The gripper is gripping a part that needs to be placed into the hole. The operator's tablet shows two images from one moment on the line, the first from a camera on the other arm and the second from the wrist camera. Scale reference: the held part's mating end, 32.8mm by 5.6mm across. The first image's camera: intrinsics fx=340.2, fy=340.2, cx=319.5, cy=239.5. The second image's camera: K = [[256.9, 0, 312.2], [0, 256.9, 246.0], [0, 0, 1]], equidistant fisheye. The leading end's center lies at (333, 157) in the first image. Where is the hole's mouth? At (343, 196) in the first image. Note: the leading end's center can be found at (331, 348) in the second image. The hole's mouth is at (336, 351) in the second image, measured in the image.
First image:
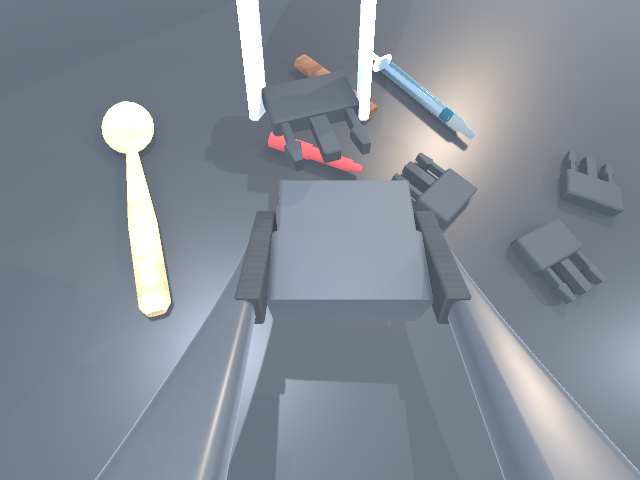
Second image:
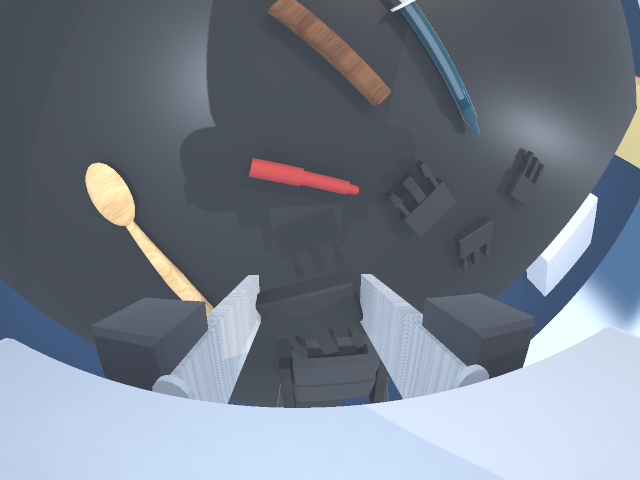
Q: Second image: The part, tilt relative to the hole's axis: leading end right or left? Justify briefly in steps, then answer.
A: Leading end at (331, 348)
30 mm back along its center line: (311, 309)
If it were straight, that would be at (334, 305)
The difference has a component of 22.7 px left
At about 2.62 px/mm, that's 22.7 / 2.62 = 8.7 mm
Its tail end leans asin(8.7 / 30) = 17° that way, so its leading end points right
=> Right
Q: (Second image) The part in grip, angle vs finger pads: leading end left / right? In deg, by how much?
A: Right, 19°
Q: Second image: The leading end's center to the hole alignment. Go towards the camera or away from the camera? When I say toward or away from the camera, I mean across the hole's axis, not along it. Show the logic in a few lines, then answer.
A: The second image: leading end at (331, 348), hole at (336, 351)
The first image: leading end at (333, 157), hole at (343, 196)
Let g be the gap along the axis, d the offset away from the second image's camera, and s the offset to the right in the second image
s ≈ -2.3 mm
In the second image it looks 1.1 mm out along the axis: 0.54 g + 0.84 d + 0.01 s = 1.1
In the first image it looks 14.5 mm out along the axis: 0.8 g - 0.6 d + 0.06 s = 14.5
Solving: g = 13.0 mm, d = -7.0 mm
=> Away
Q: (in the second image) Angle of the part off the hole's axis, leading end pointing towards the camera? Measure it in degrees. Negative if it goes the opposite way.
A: -4
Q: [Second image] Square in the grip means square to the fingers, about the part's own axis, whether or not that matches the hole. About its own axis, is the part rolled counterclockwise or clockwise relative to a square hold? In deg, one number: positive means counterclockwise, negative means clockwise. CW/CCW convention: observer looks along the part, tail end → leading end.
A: 0
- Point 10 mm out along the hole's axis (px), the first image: (342, 175)
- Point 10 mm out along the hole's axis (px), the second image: (337, 340)
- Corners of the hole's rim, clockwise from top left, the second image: (303, 347), (366, 343), (368, 353), (303, 358)
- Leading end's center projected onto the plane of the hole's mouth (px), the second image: (330, 362)
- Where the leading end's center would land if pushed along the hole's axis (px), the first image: (334, 184)
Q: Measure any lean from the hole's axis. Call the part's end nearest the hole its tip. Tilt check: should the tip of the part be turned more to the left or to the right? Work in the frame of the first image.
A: left
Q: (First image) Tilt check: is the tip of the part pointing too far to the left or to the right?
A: right
